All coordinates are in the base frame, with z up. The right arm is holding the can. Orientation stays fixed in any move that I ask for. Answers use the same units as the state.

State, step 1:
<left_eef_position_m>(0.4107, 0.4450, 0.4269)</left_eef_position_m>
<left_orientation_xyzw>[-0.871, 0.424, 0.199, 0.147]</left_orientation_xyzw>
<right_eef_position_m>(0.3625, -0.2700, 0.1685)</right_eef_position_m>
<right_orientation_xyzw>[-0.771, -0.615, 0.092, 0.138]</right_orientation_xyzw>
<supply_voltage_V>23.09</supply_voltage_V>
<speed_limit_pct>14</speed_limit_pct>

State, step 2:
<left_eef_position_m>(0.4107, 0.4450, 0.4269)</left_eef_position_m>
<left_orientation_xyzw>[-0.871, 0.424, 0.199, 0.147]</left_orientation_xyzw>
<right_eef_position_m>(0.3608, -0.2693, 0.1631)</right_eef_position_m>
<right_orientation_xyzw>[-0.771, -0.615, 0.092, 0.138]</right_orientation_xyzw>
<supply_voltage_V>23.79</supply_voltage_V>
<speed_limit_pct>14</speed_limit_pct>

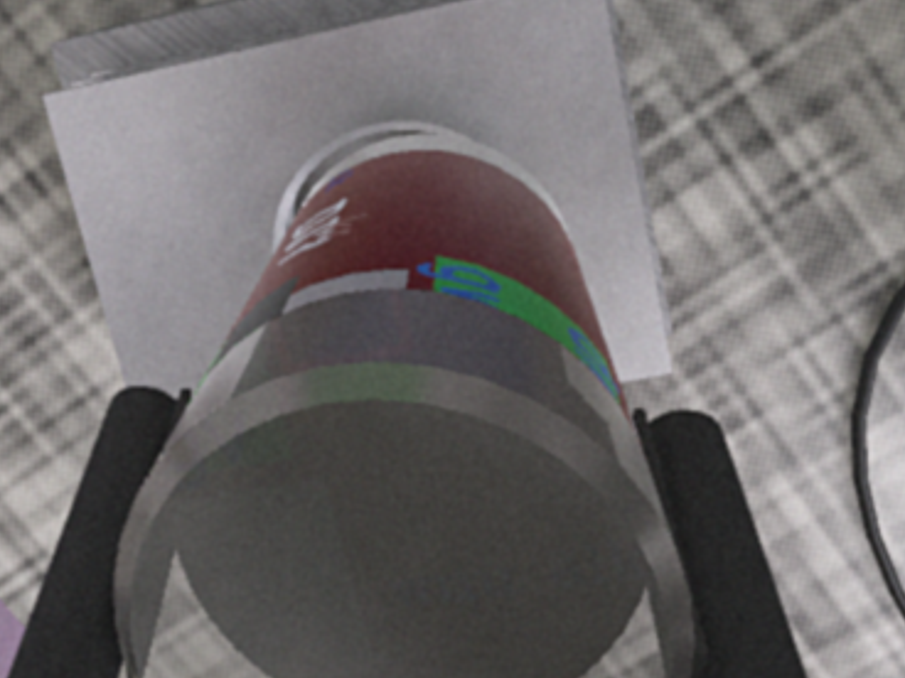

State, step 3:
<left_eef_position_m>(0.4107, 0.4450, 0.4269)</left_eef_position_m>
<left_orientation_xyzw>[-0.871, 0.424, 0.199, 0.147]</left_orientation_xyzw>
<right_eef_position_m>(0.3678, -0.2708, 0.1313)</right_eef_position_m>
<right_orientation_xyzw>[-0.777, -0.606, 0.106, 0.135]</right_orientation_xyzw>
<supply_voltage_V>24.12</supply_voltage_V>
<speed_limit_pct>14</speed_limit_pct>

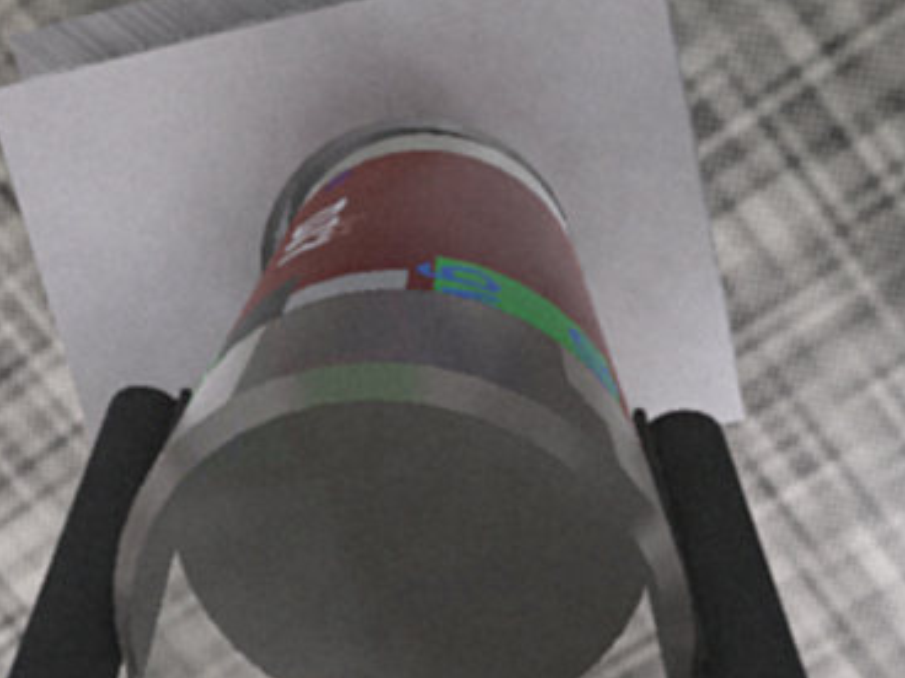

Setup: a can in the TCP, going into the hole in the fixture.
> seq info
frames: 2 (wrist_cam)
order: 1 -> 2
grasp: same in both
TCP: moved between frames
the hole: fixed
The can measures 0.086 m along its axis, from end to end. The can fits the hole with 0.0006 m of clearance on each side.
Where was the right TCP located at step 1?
(0.3625, -0.2700, 0.1685)
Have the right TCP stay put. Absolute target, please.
(0.3678, -0.2708, 0.1313)
